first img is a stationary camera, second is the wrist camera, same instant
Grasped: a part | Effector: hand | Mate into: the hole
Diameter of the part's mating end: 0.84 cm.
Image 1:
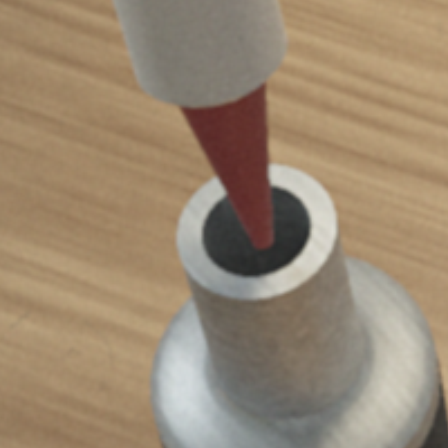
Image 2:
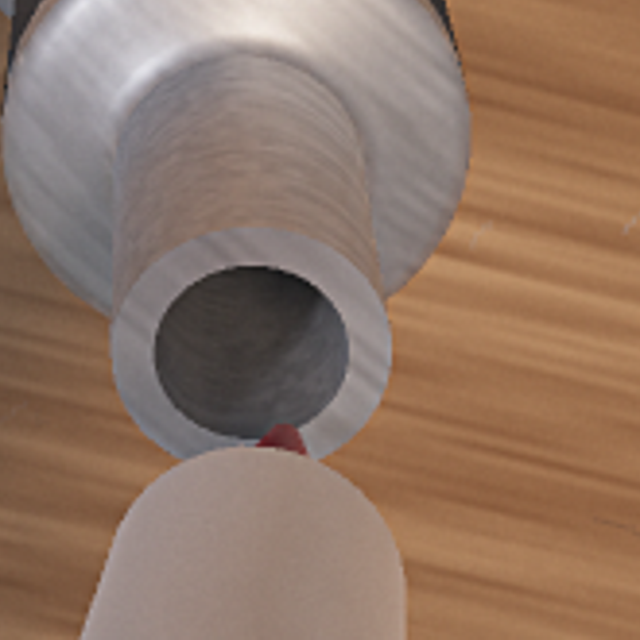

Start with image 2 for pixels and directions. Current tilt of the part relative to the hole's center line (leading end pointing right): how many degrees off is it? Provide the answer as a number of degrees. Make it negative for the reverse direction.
5
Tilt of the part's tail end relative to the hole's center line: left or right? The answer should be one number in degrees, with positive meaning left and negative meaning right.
5
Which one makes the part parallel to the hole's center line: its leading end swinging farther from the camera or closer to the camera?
Closer
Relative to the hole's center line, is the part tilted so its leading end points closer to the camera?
No
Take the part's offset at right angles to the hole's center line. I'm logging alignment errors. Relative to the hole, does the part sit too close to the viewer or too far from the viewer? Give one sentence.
It sits too far from the viewer.
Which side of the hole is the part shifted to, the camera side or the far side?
The far side, 3.2 mm.
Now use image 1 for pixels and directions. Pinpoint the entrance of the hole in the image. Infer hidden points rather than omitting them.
(256, 230)
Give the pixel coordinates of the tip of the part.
(263, 241)
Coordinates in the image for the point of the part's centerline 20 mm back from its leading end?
(213, 61)
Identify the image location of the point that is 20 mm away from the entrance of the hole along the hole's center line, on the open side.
(221, 94)
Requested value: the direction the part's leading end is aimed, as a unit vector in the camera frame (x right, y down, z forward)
[0.16, 0.79, 0.59]
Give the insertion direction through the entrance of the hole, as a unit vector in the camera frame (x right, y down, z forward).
[0.08, 0.63, 0.77]
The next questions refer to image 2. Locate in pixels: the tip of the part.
(284, 440)
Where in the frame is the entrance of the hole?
(251, 353)
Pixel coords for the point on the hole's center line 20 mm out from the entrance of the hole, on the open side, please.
(268, 586)
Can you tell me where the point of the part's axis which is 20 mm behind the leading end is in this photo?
(256, 587)
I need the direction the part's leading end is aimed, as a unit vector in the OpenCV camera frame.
[0.11, -0.06, 0.99]
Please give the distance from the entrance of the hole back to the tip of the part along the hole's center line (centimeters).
0.30 cm
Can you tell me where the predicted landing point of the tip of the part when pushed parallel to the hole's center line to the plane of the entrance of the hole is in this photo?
(281, 408)
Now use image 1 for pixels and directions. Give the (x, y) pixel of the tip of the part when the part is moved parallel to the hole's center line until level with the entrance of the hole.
(268, 261)
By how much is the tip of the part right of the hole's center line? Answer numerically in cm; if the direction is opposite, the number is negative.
0.03
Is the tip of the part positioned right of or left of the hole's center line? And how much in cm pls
Right, 0.03 cm
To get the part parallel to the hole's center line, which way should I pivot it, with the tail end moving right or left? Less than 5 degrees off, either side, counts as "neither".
neither
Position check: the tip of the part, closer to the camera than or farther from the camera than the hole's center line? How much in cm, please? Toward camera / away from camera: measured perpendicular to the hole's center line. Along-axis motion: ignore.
Closer, 0.34 cm
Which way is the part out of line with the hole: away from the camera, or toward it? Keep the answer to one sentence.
It is out of line toward the camera.
